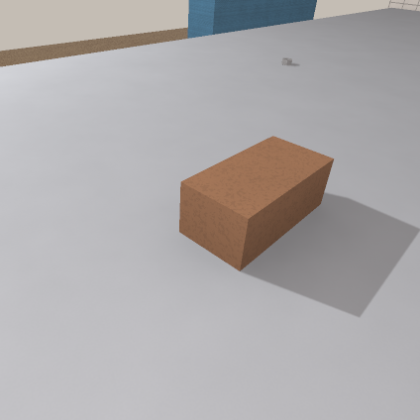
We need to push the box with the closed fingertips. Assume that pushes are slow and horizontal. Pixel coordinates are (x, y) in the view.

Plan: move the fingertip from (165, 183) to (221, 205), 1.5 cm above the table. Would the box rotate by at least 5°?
Yes
